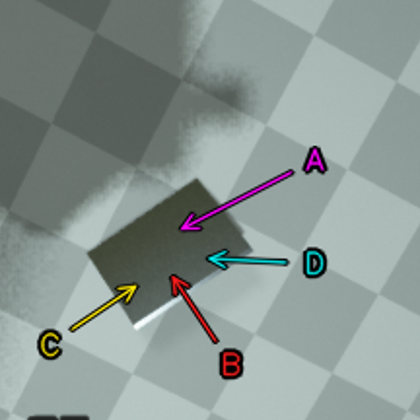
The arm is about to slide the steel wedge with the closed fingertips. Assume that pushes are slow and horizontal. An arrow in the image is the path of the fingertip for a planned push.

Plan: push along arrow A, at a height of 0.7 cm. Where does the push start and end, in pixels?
From (291, 172) to (182, 228)

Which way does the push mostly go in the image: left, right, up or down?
left

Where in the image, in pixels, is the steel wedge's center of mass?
(171, 259)

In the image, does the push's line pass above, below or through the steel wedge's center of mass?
Above it

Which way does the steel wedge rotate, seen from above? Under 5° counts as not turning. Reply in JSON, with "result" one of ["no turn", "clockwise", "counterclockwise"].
{"result": "counterclockwise"}
